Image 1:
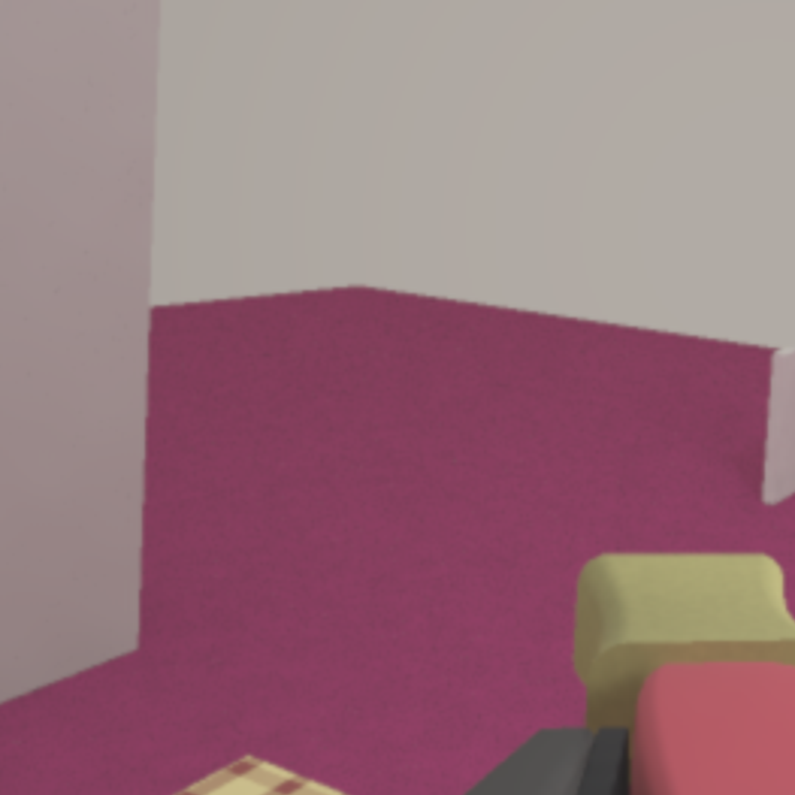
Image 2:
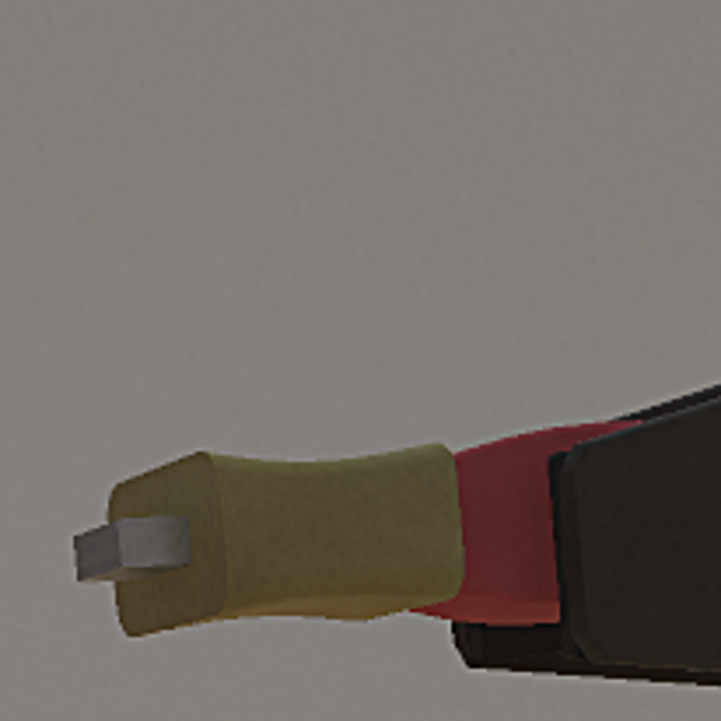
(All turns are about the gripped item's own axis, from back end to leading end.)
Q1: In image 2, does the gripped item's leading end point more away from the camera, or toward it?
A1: Toward
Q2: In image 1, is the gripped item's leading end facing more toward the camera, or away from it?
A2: Away
